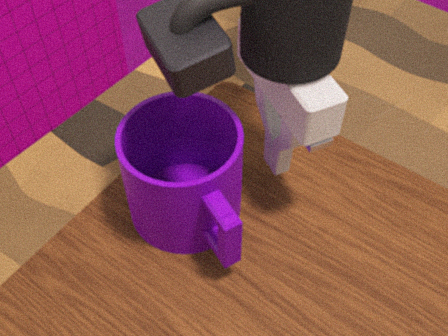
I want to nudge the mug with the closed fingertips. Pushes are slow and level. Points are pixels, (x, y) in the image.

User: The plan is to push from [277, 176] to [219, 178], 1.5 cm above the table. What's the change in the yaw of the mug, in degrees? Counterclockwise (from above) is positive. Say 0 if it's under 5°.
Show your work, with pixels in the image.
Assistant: In the image, it goes mostly left.
The center of mass is at [187, 185]. Projected to the push's height, it's at [188, 200].
The push's line passes above the center of mass.
Pushing left, above the center of mass, turns it counterclockwise.
Answer: 9
